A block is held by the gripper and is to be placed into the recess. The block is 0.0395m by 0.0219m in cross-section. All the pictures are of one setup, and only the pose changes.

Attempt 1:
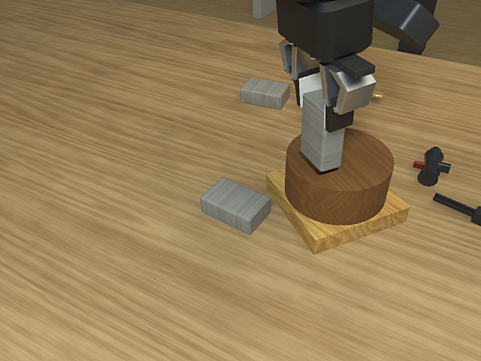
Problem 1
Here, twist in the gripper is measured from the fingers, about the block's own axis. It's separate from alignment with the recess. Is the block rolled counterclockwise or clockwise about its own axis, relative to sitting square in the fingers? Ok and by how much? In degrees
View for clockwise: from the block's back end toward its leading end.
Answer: 0 degrees
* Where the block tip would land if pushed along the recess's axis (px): (319, 161)
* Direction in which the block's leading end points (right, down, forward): [0.05, 0.79, 0.61]

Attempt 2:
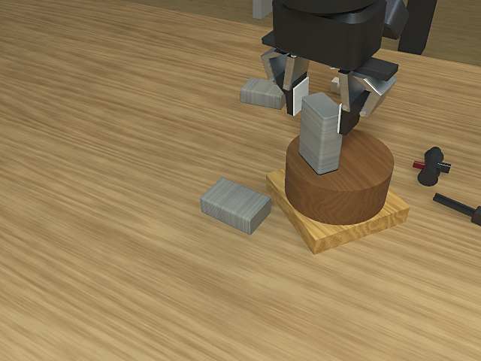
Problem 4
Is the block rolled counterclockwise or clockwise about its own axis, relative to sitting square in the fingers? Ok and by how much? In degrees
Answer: 28 degrees clockwise
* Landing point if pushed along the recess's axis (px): (317, 160)
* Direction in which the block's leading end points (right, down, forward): [0.03, 0.76, 0.65]

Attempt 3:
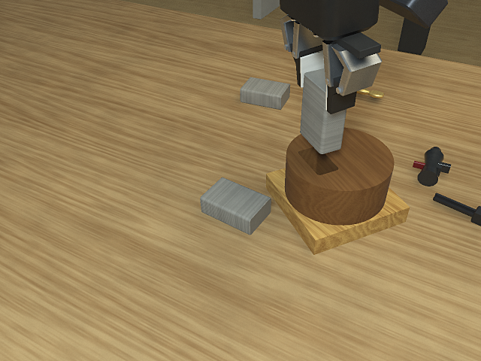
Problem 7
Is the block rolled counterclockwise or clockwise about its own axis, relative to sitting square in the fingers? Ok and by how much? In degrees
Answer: 0 degrees
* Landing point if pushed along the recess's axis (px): (317, 160)
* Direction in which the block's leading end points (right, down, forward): [0.03, 0.76, 0.64]

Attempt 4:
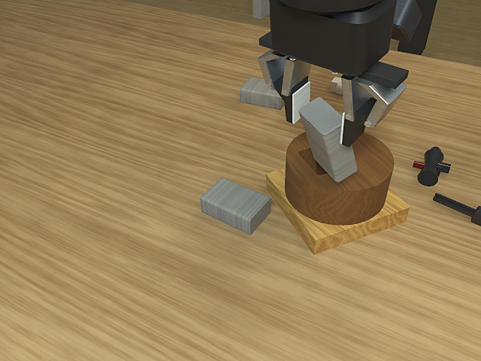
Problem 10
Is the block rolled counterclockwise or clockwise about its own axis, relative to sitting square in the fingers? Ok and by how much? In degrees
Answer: 24 degrees clockwise
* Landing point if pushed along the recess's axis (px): (333, 177)
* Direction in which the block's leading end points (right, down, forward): [0.33, 0.61, 0.72]

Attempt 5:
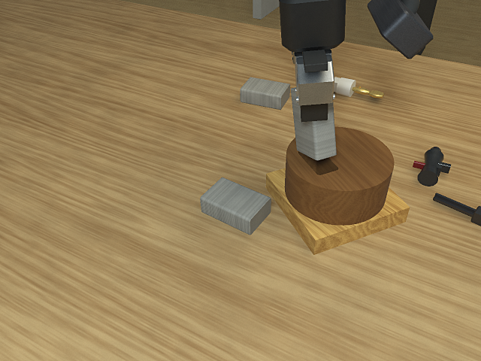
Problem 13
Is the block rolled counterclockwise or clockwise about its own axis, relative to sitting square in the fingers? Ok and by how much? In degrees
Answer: 27 degrees counterclockwise
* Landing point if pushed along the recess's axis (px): (315, 158)
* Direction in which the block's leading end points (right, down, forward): [0.14, 0.92, 0.38]

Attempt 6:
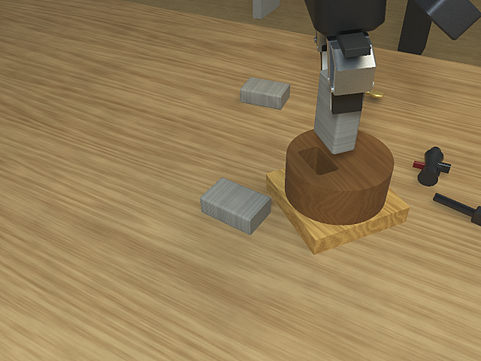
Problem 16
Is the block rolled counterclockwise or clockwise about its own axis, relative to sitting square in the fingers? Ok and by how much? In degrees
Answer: 18 degrees counterclockwise
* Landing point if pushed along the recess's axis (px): (330, 163)
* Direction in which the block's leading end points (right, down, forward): [0.02, 0.74, 0.67]

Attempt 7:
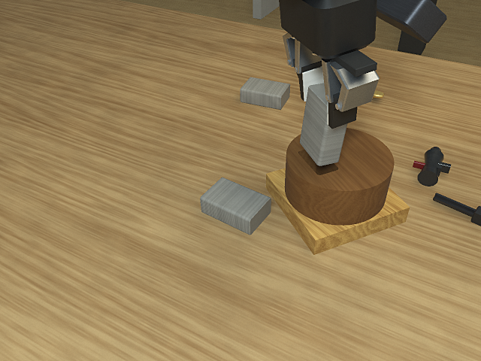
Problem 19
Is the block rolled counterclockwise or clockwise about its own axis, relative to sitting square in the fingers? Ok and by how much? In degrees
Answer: 0 degrees
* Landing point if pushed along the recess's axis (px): (317, 160)
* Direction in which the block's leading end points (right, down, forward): [-0.04, 0.76, 0.65]
